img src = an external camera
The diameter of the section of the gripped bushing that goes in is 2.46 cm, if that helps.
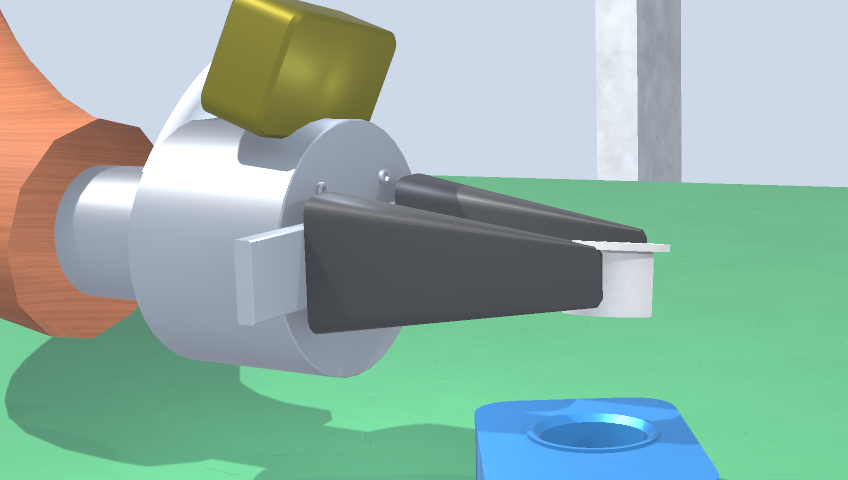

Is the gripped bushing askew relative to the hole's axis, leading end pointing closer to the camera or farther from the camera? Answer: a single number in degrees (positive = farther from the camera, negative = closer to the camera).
-8.8
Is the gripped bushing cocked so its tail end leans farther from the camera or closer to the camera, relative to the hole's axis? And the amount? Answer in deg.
farther, 8.8 degrees
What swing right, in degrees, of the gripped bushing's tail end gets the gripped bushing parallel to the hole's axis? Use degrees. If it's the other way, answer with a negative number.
-3.0
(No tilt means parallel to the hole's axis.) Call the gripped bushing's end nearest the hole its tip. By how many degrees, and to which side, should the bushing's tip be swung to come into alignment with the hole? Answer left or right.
3.0 degrees, right
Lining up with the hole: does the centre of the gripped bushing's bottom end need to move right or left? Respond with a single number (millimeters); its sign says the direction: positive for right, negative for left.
-4.0
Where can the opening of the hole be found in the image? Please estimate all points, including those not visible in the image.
(593,429)
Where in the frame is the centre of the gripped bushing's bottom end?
(606,314)
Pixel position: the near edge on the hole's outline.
(593,445)
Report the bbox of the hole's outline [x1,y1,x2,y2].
[539, 415, 647, 445]
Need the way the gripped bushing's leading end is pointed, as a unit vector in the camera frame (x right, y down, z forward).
[-0.04, 1.00, 0.01]
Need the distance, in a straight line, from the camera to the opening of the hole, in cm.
42.6 cm
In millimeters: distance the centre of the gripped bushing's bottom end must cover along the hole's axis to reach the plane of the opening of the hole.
33.1 mm
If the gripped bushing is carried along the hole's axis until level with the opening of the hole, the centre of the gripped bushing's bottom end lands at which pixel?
(608,429)
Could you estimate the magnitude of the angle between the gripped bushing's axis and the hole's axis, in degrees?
9.3 degrees
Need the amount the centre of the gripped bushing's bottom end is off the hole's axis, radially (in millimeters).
4.0 mm
